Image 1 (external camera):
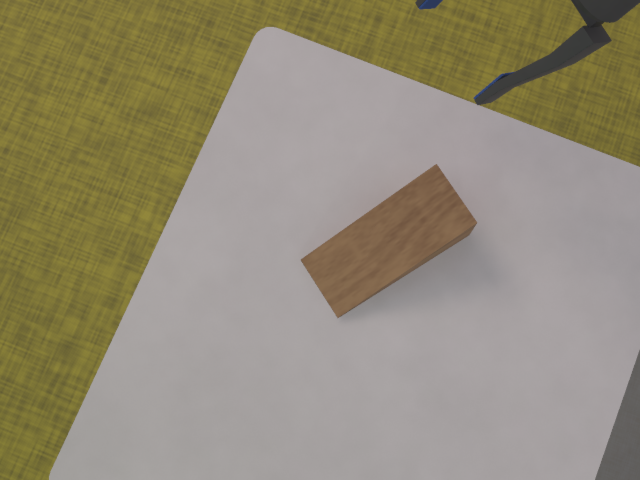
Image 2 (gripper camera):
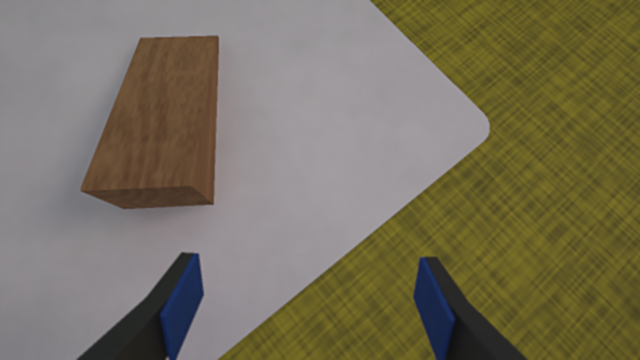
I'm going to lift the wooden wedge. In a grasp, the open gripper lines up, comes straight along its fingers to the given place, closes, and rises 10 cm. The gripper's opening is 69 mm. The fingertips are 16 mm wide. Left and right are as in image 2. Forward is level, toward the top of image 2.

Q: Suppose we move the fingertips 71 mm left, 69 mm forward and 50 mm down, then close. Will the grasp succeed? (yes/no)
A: yes

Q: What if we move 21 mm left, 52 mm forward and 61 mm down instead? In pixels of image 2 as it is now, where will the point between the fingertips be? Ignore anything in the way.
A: [271, 177]

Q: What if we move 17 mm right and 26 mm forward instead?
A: [360, 197]
